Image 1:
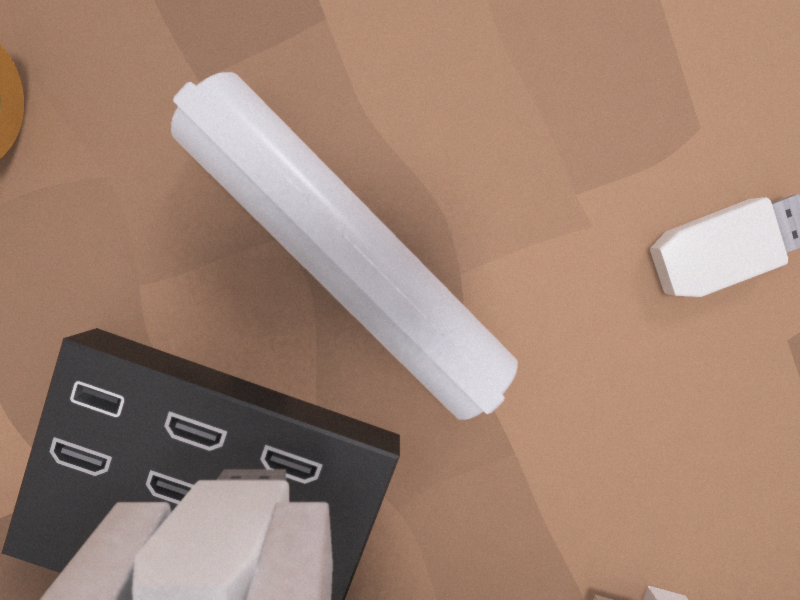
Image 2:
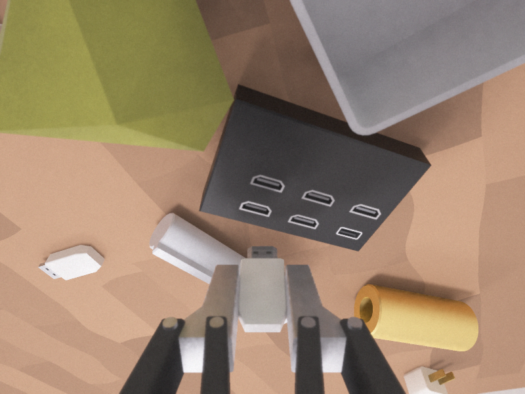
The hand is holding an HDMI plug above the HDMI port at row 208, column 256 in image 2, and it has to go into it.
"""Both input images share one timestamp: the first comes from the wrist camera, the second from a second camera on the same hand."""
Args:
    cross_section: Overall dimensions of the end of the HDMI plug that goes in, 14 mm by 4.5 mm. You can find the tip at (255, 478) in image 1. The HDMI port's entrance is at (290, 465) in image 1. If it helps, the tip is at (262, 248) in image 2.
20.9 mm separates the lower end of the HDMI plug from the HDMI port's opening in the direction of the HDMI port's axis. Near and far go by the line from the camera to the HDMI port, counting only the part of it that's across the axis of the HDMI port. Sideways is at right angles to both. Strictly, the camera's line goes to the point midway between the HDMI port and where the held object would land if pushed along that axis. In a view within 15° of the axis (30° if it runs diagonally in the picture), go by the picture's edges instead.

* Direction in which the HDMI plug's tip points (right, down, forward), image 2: [0.00, -0.65, 0.76]
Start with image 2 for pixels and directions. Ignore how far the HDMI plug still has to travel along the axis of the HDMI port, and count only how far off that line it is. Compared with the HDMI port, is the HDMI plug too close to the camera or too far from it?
Too far
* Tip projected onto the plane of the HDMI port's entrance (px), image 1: (277, 441)
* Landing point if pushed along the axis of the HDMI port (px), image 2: (262, 218)
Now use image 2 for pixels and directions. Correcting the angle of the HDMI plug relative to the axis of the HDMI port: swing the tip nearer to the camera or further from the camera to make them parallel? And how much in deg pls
0°
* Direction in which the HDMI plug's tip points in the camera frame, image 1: [0.00, -0.12, 0.99]
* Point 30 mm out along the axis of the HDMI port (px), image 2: (255, 254)
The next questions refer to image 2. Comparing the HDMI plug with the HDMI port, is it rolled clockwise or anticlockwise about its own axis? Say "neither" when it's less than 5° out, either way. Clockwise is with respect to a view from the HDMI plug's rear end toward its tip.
Anticlockwise
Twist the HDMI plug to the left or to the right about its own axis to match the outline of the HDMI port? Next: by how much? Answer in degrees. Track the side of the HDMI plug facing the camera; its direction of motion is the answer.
Right, 20°
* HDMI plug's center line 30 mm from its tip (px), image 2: (262, 305)
